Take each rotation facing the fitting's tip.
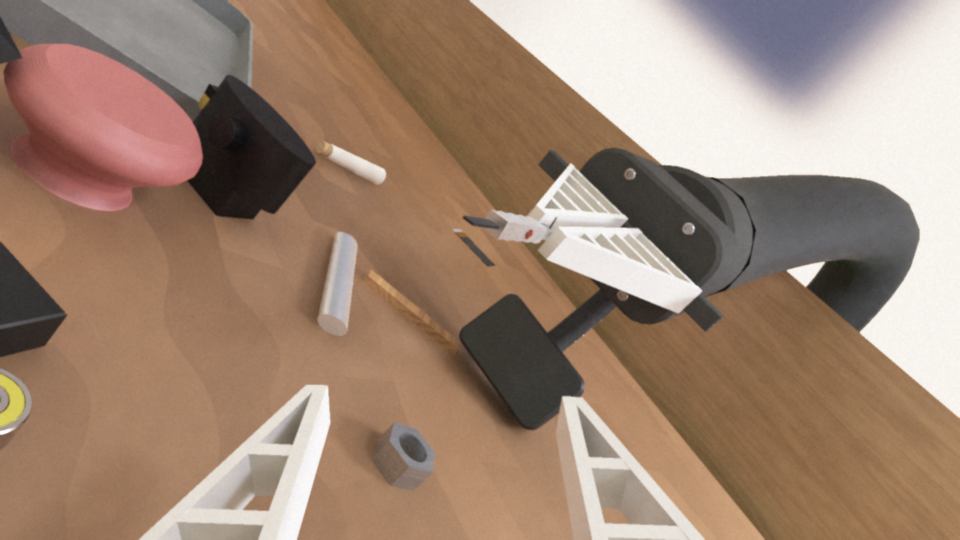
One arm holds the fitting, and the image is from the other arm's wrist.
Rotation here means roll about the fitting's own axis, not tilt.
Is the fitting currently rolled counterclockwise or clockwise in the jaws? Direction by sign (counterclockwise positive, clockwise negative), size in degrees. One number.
11

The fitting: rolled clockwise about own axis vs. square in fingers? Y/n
No
